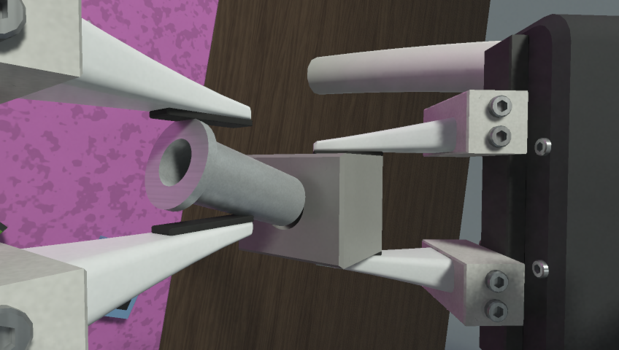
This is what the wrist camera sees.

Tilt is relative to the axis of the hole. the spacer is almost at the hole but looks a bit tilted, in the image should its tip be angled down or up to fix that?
its tip should be angled up.

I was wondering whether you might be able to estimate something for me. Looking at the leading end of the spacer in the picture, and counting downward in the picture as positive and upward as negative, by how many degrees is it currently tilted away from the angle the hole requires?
+16°

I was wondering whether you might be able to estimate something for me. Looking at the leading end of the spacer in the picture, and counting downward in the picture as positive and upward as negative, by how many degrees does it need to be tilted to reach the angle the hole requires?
-16°

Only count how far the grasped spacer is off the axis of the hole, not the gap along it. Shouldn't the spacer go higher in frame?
No

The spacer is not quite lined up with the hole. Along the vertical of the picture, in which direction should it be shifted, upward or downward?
Downward

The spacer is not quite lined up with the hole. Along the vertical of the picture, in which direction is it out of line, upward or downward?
Upward

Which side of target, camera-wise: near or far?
Near.
